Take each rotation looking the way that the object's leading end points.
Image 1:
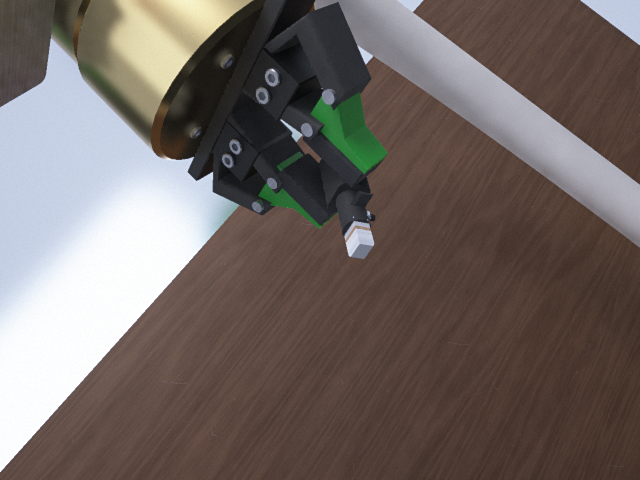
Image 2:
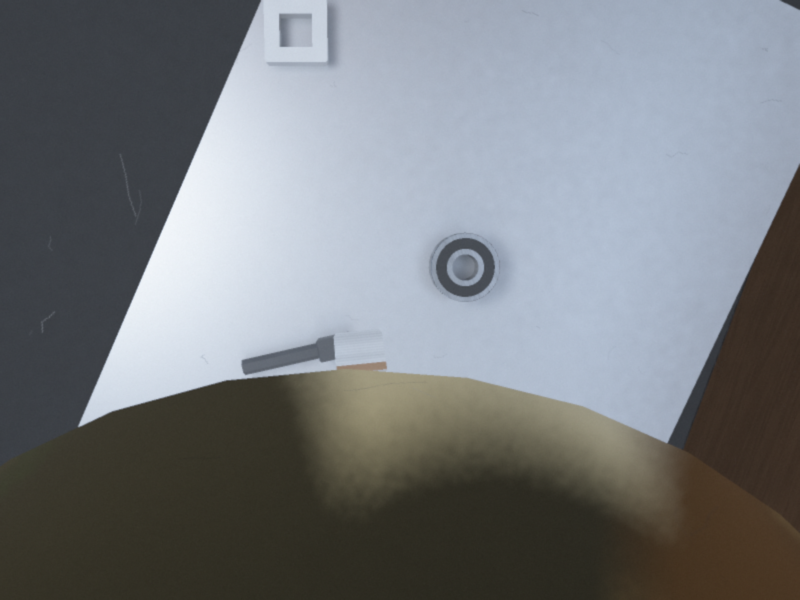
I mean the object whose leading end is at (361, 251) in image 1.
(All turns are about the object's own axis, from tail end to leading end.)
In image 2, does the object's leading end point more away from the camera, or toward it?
Away
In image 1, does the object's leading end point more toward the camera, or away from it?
Toward
